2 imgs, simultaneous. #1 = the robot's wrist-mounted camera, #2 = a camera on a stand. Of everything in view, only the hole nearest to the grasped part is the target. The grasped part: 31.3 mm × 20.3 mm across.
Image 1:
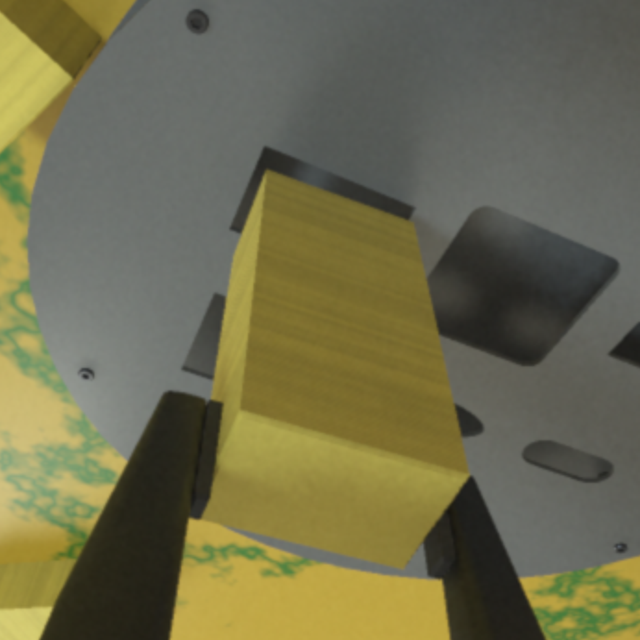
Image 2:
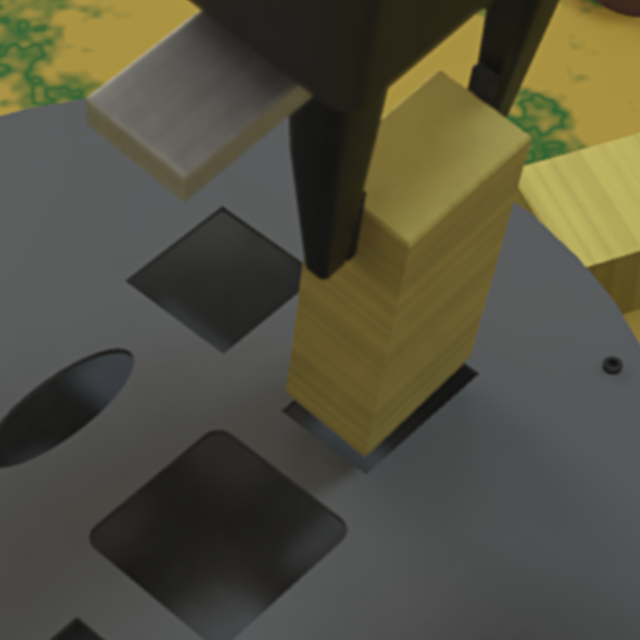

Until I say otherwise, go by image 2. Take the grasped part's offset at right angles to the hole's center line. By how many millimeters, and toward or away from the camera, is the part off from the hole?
1 mm toward the camera.
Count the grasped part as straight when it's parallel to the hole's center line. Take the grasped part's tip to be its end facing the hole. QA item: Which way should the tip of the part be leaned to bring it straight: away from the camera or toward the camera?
The tip should be leaned 7° toward the camera.
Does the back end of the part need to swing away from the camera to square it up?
Yes
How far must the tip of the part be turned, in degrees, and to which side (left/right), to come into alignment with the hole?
5 degrees, right
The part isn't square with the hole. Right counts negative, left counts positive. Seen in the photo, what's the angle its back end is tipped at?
-5°
